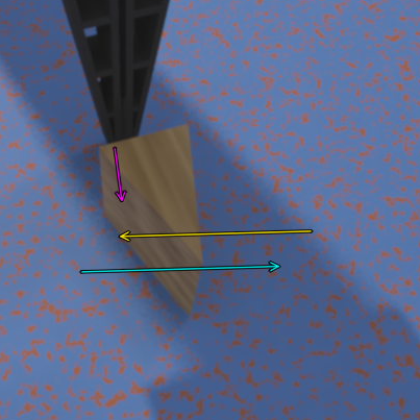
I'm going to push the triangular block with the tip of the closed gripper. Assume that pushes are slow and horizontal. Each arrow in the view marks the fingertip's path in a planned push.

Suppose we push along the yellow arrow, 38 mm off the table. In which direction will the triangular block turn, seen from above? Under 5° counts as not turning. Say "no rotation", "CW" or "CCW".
CW
